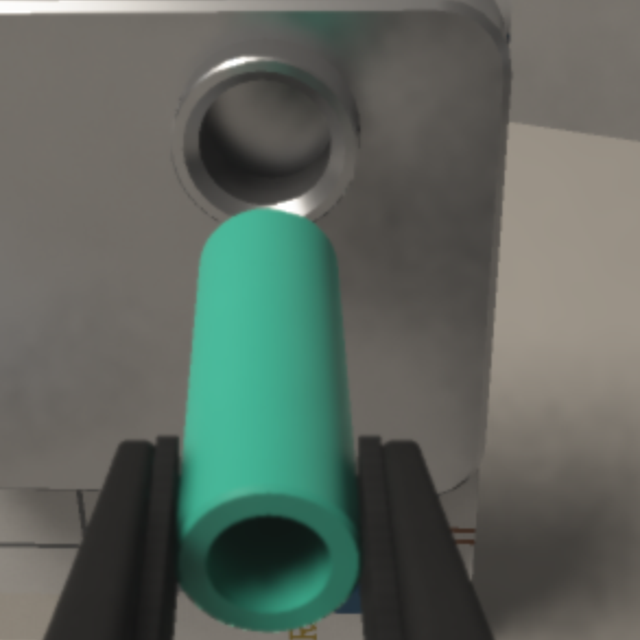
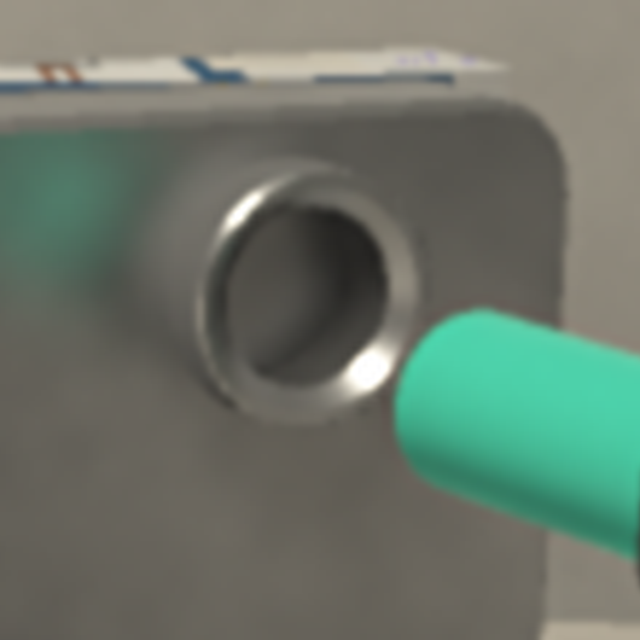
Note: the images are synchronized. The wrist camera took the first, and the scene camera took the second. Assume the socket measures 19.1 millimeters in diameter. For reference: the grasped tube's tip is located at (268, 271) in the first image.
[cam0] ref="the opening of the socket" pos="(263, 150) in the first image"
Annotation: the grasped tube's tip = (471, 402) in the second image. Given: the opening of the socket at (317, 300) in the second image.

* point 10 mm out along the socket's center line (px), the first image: (257, 179)
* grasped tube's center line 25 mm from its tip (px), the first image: (268, 375)
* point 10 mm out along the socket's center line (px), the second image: (365, 319)
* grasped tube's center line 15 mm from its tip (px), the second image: (563, 433)
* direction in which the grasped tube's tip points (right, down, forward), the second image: [-0.49, -0.25, 0.83]
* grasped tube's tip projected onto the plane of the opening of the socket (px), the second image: (337, 348)
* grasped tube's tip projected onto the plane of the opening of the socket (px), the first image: (282, 183)
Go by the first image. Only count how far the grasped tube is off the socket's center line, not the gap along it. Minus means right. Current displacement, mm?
-3.5 mm
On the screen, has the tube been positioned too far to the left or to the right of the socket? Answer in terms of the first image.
It has been positioned too far to the right.
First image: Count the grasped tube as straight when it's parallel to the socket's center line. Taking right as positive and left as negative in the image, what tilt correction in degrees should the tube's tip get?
4°
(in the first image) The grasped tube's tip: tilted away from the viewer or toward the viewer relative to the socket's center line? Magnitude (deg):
away, 1°
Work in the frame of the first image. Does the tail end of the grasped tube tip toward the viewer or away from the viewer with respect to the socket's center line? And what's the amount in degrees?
toward, 1°
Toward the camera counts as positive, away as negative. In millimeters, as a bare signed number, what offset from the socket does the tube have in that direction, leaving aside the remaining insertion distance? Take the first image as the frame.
-4.5
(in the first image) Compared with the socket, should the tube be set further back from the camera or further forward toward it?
Further forward
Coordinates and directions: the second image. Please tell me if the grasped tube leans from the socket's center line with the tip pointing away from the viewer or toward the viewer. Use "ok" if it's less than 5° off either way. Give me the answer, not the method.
ok
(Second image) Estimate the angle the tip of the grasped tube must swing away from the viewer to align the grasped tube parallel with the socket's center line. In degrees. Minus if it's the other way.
4
